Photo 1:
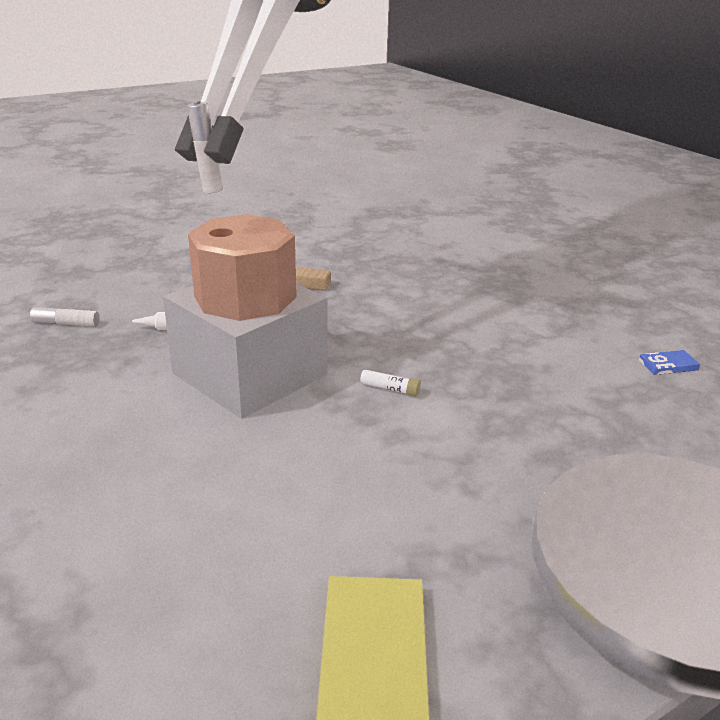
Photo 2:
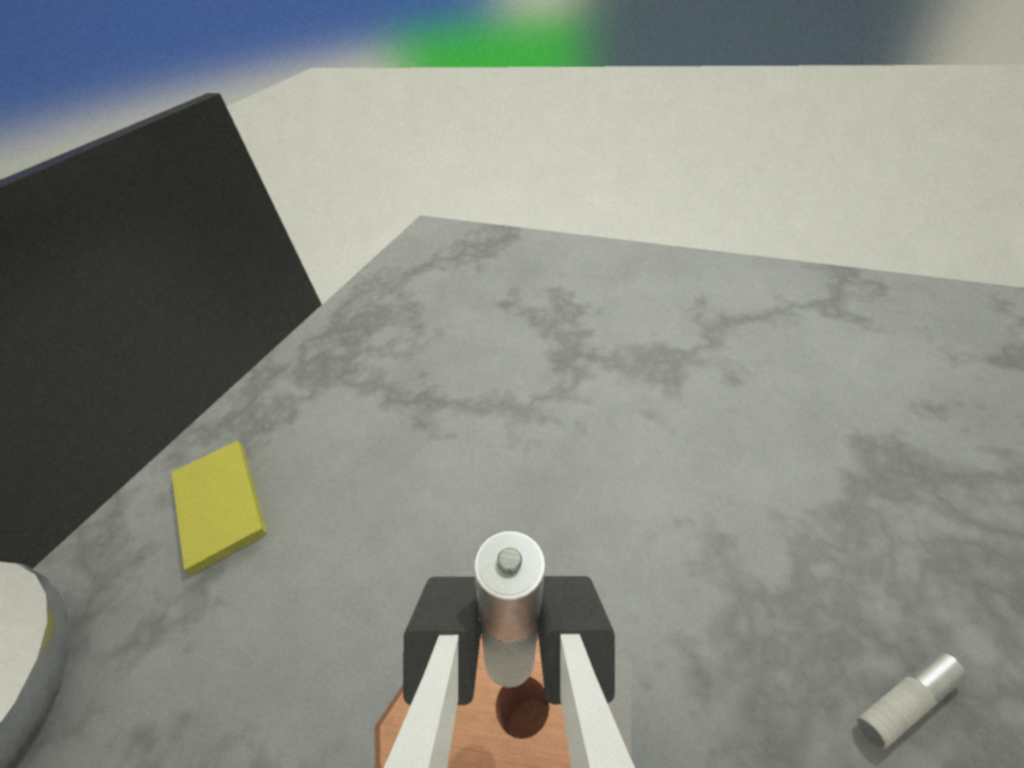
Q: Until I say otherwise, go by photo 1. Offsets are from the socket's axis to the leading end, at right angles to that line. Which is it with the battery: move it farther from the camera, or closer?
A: Move it farther from the camera, 2.5 mm.
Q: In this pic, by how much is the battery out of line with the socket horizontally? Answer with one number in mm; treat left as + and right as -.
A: +2.3 mm
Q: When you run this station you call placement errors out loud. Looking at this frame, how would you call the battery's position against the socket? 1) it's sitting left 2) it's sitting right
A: 1
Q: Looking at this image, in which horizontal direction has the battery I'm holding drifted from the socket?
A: To the left.
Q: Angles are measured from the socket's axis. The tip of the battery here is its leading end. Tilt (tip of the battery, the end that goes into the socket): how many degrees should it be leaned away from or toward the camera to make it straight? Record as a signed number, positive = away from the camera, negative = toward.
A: 4.2°
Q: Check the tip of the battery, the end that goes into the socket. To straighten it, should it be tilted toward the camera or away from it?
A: Away from it
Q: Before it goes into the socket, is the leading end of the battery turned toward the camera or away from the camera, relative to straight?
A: toward
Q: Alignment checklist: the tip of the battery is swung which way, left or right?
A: right
